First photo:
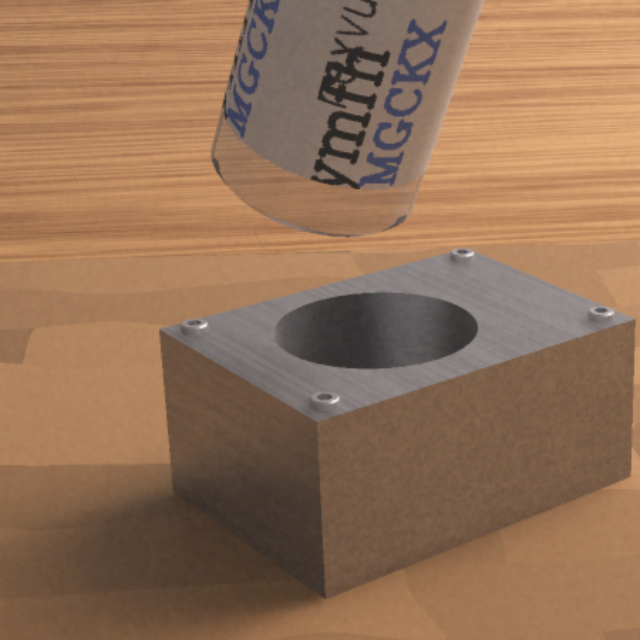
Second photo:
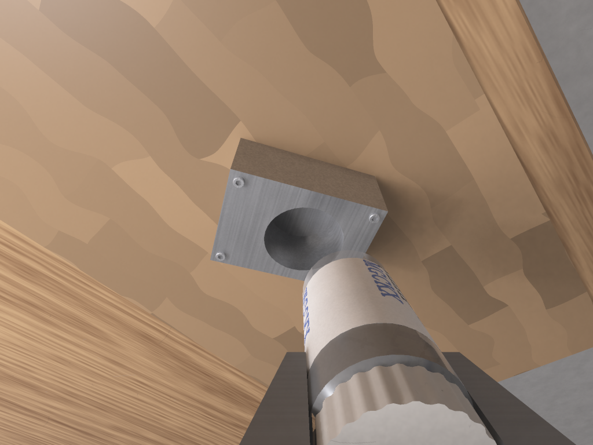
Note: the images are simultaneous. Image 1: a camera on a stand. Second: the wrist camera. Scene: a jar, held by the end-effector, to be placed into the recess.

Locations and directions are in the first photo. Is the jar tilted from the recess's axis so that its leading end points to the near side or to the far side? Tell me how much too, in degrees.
far side, 14°

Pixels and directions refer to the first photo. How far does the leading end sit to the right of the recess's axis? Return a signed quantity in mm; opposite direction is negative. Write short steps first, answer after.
Leading end at (312, 182), recess at (376, 328)
Gap along the axis ≈ 38.4 mm
Pushed straight in, it lands at (320, 358)
Its miss has a component of 57.0 px left
Scale that way ≈ 4.72 px/mm
Offset = 57.0 / 4.72 = 12.1 mm
Final answer: -12.1

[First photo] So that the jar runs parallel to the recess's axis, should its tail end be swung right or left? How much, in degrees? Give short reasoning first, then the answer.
Leading end at (312, 182)
30 mm back along its center line: (351, 52)
If it were straight, that would be at (305, 33)
The difference has a component of 45.1 px right
At about 5.25 px/mm, that's 45.1 / 5.25 = 8.6 mm
Its tail end leans asin(8.6 / 30) = 17° that way, so its leading end points left
Final answer: left, 17°

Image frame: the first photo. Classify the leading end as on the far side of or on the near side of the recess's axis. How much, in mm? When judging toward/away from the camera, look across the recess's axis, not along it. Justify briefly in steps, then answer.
The first photo: leading end at (312, 182), recess at (376, 328)
The second photo: leading end at (346, 290), recess at (303, 240)
Let g be the gap along the axis, d the offset away from the first photo's camera, and s the offset to the right in the first photo
s ≈ -12.1 mm
In the first photo it looks 29.8 mm out along the axis: 0.93 g + 0.37 d + 0.01 s = 29.8
In the second photo it looks 19.5 mm across the axis (right is positive): -0.79 d - 0.61 s = 19.5
Solving: g = 38.3 mm, d = -15.3 mm
Final answer: near side, 15.3 mm
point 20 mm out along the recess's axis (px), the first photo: (373, 242)
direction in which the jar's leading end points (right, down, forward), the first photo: [-0.34, 0.78, 0.53]
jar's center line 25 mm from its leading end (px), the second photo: (355, 316)
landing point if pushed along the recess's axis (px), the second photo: (338, 240)

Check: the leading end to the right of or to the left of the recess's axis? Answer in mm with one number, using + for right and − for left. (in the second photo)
19.5
